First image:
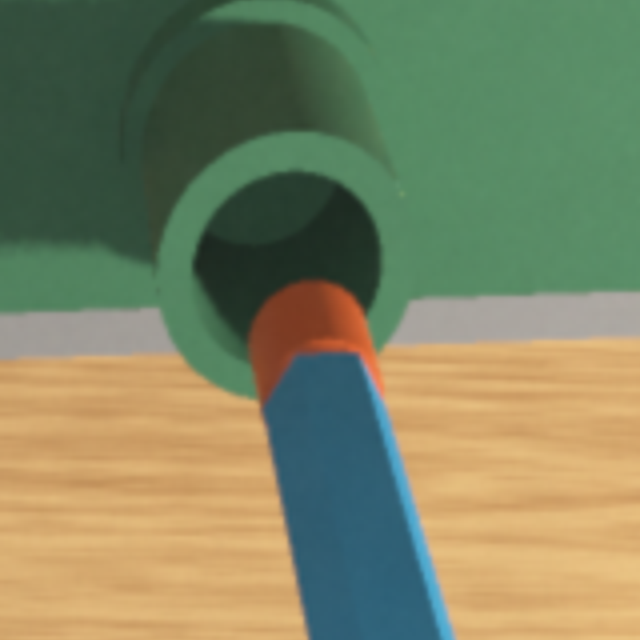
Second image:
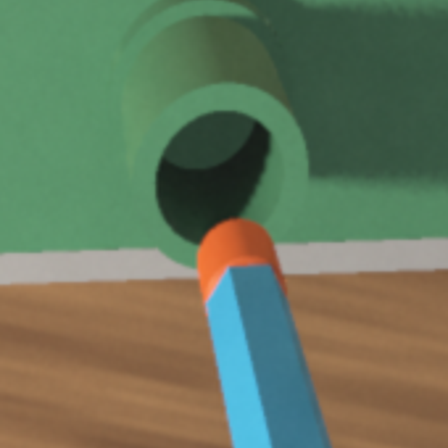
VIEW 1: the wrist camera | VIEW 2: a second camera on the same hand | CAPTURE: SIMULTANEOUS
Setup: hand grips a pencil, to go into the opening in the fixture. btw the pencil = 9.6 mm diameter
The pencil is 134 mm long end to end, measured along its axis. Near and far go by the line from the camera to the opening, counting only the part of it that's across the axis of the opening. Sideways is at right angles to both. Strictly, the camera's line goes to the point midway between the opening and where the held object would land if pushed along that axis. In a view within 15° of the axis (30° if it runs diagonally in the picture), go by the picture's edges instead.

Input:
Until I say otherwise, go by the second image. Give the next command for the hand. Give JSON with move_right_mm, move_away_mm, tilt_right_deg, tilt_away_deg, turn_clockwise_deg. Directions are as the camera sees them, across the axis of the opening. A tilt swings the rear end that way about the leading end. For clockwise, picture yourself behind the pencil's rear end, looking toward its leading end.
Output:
{"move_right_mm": 0.4, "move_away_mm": -2.1, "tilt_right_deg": 0, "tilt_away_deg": 0, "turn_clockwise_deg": 0}
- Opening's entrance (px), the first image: (286,273)
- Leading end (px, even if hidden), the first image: (306,337)
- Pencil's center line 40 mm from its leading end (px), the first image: (364,571)
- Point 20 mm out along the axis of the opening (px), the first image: (308,364)
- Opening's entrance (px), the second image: (219,181)
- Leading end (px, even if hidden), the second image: (235,256)
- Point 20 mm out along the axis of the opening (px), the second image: (234,239)
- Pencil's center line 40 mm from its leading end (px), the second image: (273,409)
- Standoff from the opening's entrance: 19.8 mm
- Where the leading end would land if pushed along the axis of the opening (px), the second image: (220,198)
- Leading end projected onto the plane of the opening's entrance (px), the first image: (284,247)
